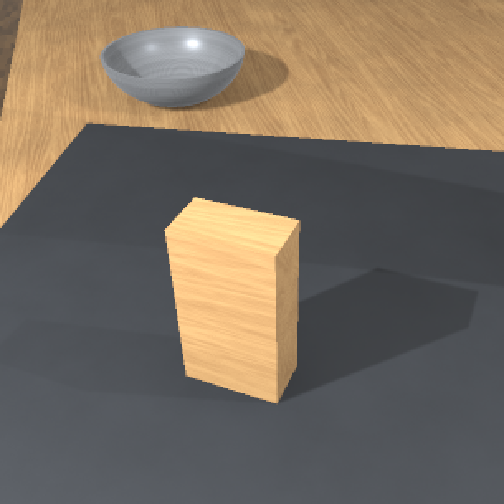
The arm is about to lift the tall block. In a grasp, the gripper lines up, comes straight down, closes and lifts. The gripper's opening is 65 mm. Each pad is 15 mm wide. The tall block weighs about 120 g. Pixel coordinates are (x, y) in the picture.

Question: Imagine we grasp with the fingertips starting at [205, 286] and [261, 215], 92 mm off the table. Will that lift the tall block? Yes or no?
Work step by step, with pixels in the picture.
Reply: Way in: clear.
The fingers overlap it by 13 mm from their tips.
Width at the pads: 32 mm
Once gripped, the pads press on it head-on.
Weight: about 120 g
Center of mass: [237, 305], 2 mm horizontally from the middle of where it's gripped
The pads can hold that.
Answer: Yes
